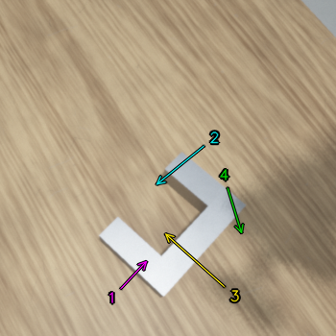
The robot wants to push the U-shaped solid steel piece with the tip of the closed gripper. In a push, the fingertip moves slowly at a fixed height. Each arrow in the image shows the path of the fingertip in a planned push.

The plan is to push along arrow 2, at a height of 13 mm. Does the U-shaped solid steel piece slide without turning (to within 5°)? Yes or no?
No
